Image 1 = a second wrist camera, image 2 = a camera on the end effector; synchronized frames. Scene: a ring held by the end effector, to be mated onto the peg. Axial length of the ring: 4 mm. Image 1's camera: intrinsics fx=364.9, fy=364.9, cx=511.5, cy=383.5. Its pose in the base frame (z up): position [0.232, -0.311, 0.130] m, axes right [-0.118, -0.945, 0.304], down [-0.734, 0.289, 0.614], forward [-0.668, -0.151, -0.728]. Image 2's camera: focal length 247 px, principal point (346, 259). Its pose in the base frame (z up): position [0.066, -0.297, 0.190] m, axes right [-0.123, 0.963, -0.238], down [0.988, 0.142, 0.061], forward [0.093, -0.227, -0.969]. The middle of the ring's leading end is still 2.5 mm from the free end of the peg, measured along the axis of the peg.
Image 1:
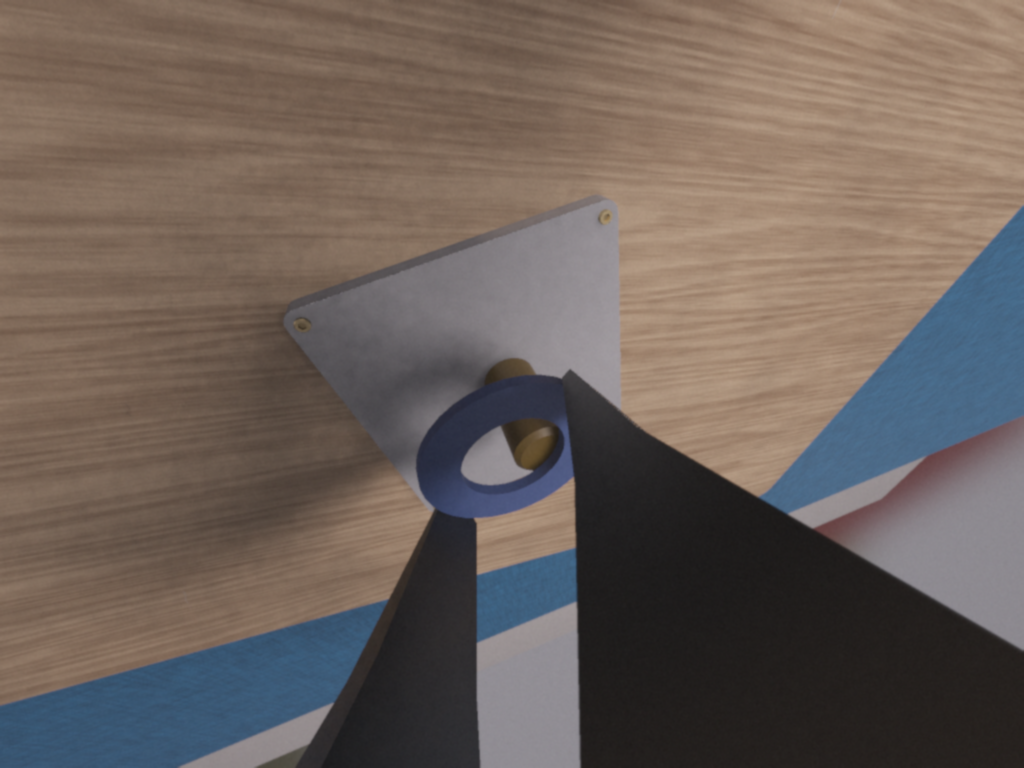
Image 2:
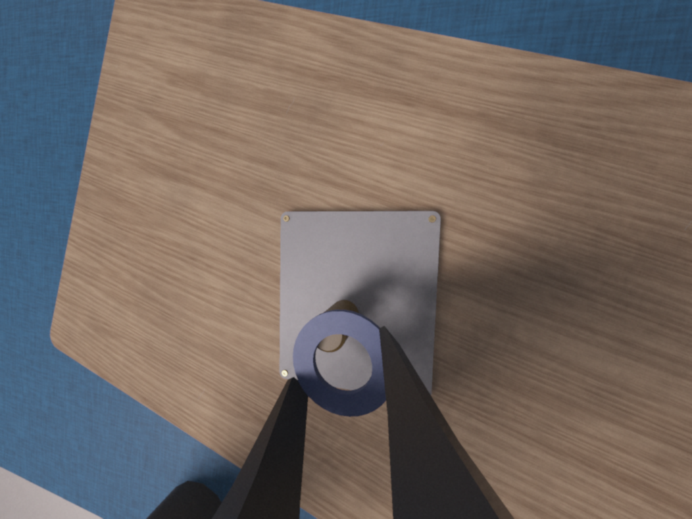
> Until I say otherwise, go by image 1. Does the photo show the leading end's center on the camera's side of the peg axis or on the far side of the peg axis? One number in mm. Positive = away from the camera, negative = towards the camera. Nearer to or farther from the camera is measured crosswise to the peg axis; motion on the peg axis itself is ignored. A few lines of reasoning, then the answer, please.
Image 1: leading end at (510, 449), peg at (546, 453)
Image 2: leading end at (343, 361), peg at (326, 335)
Let g be the gap along the axis, d the offset away from image 1's camera, and s the offset to the right in image 1
s ≈ -10.4 mm
In image 1 it looks -6.1 mm out along the axis: 0.82 g + 0.57 d + 0.03 s = -6.1
In image 2 it looks 3.9 mm out along the axis: 0.46 g - 0.65 d + 0.6 s = 3.9
Solving: g = 2.5 mm, d = -13.8 mm
Answer: -13.8

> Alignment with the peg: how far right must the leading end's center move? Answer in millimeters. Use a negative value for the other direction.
+10.4

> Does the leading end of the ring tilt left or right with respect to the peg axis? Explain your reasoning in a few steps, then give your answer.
Leading end at (510, 449)
10 mm back along its center line: (521, 473)
If it were straight, that would be at (520, 474)
The difference has a component of 1.1 px right
At about 3.3 px/mm, that's 1.1 / 3.3 = 0.3 mm
Its back end leans asin(0.3 / 10) = 2° that way, so its leading end points left
Answer: left

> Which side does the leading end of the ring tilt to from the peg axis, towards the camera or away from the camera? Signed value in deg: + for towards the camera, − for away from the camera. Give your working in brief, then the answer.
If it were straight, the ring would be seen about 52° from end-on
It's seen about 52° from end-on
Its back end leans 52 - 52 = 0°
Answer: 0
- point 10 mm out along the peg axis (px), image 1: (557, 475)
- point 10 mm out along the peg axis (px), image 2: (320, 341)
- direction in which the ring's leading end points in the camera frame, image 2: [0.27, -0.06, 0.96]
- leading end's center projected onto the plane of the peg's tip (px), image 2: (344, 359)
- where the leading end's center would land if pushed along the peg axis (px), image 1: (508, 443)

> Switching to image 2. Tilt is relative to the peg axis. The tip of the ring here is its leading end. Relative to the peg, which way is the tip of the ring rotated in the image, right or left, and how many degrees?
Right, 2 degrees

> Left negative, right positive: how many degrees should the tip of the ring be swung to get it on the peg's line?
-2°
